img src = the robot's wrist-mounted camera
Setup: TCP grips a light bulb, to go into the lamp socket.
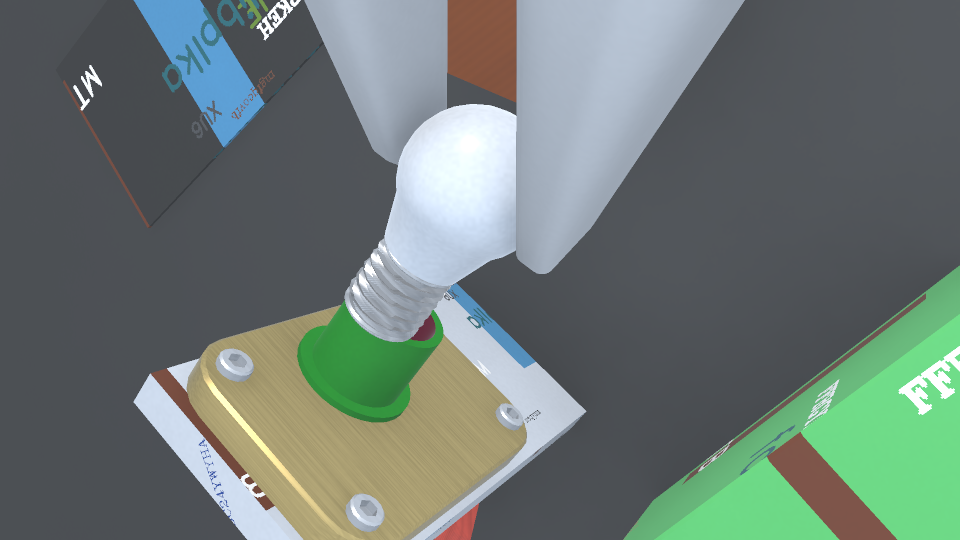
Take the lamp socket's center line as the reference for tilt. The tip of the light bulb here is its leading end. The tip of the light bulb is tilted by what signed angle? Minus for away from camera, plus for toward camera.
-3.2°
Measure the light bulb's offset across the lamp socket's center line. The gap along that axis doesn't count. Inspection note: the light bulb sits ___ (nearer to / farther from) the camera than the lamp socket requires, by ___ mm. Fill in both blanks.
Nearer to, 5.1 mm
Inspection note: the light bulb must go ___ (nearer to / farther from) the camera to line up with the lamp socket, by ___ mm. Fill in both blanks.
Farther from, 5.1 mm
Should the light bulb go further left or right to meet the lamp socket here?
right
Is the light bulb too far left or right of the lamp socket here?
left
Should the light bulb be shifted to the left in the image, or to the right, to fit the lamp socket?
It should be shifted to the right.
